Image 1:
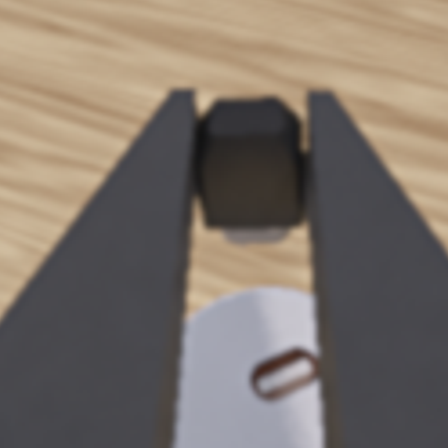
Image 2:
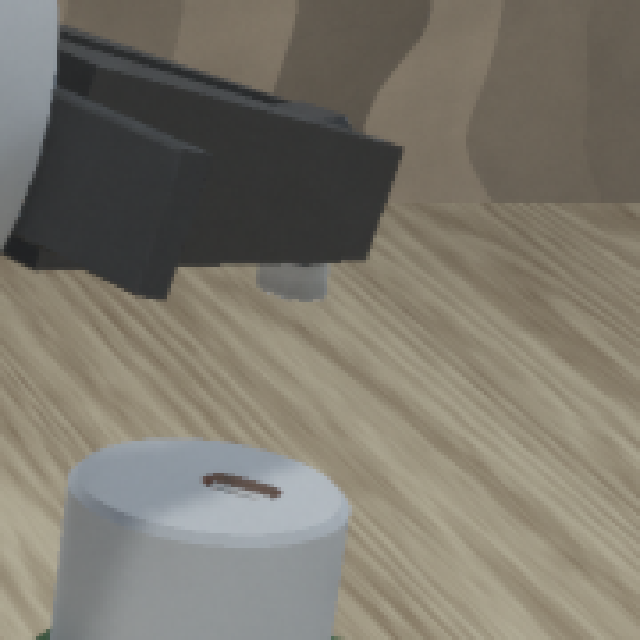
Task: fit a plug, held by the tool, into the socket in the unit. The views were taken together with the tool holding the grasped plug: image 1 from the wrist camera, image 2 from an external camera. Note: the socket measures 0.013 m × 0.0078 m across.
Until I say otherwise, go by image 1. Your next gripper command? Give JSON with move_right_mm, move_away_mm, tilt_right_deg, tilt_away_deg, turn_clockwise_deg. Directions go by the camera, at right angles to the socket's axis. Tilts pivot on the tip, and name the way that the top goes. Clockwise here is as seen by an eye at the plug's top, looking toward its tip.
{"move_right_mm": 5.1, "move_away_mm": -9.3, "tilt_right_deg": 3, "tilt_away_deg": 1, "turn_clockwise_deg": -25}
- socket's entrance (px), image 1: (284, 373)
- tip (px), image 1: (256, 226)
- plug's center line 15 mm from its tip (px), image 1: (251, 169)
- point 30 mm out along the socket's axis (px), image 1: (286, 271)
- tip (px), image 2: (290, 292)
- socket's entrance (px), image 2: (241, 486)
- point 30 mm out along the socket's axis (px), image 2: (266, 300)
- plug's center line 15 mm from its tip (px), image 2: (299, 196)
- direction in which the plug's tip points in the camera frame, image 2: [-0.03, 0.90, 0.43]
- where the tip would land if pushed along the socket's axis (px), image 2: (266, 467)
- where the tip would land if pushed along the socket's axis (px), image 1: (257, 323)
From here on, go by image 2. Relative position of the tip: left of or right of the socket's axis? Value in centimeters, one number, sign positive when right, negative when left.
0.34
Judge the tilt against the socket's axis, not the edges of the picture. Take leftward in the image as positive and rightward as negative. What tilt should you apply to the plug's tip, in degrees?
3°
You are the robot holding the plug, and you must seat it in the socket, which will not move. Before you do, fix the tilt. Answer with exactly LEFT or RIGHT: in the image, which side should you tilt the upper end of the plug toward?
RIGHT
